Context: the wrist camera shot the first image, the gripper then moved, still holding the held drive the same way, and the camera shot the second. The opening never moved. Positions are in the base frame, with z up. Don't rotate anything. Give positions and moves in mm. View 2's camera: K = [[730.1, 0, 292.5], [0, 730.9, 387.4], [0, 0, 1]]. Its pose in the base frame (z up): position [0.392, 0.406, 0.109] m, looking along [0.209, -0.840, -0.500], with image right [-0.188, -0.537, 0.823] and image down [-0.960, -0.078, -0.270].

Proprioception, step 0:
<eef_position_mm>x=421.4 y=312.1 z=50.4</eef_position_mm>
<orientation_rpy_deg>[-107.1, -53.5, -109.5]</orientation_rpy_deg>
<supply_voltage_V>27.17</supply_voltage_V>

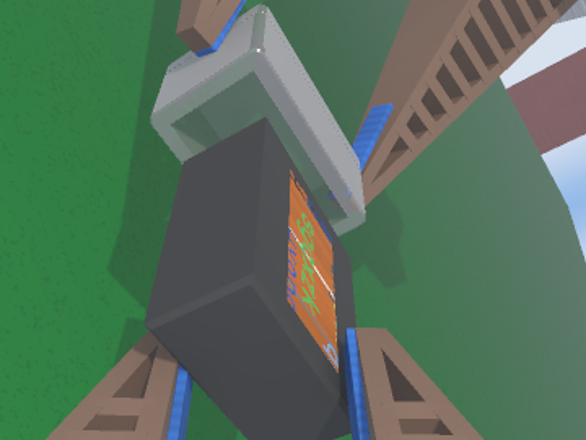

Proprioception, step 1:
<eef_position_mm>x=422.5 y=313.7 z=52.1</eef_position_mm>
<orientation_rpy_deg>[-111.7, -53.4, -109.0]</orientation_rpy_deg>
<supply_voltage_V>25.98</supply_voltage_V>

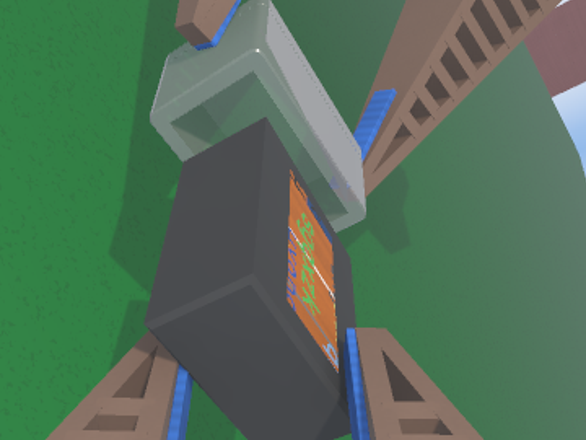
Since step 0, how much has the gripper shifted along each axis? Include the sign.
x=1.1 y=1.6 z=1.7
